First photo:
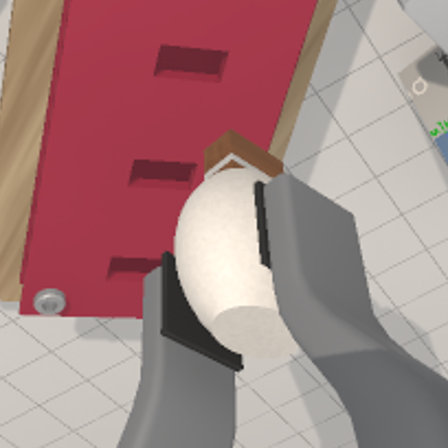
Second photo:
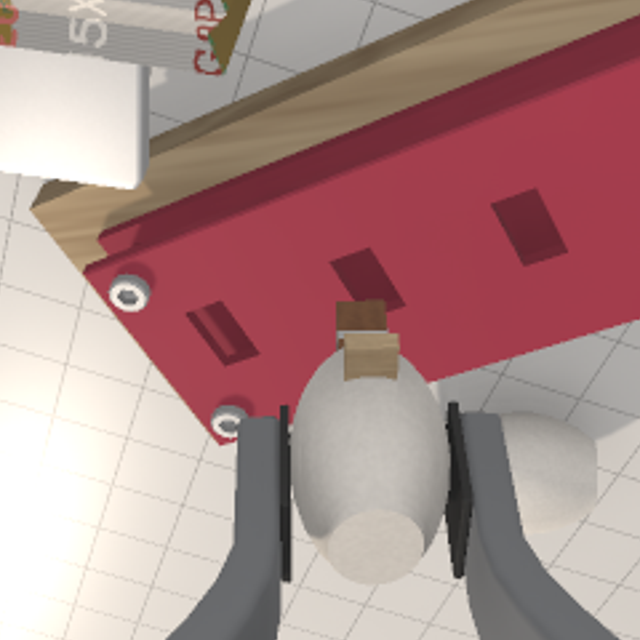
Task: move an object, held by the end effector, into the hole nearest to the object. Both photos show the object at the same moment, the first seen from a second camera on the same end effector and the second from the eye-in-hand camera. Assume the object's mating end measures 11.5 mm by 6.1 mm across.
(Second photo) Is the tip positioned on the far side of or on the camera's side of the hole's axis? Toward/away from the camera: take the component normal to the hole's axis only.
Camera's side

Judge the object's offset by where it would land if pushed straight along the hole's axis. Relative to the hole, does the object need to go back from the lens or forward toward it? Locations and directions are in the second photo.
Back from the lens, 7.6 mm.

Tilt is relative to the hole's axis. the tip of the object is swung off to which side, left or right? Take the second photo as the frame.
left

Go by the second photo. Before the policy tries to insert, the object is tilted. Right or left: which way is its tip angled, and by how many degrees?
Left, 8 degrees

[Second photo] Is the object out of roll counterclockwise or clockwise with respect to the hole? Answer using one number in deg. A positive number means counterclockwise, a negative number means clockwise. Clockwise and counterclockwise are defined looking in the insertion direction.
-29
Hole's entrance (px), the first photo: x=191, y=64
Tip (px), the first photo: x=243, y=154
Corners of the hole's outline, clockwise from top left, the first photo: x=160, y=44, x=229, y=51, x=220, y=83, x=153, y=76
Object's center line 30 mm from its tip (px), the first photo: x=256, y=313
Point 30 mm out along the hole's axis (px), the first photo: x=219, y=180
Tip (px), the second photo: x=359, y=331
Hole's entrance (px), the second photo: x=368, y=284
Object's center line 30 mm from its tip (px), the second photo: x=374, y=525
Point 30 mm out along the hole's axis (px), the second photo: x=350, y=434
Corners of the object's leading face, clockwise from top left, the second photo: x=337, y=301, x=383, y=300, x=380, y=360, x=336, y=361
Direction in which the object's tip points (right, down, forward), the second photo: [-0.03, -0.62, 0.78]
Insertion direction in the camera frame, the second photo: [0.11, -0.58, 0.80]
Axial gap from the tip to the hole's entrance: 19.0 mm
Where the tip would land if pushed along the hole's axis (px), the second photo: x=369, y=243
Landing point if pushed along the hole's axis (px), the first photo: x=223, y=84
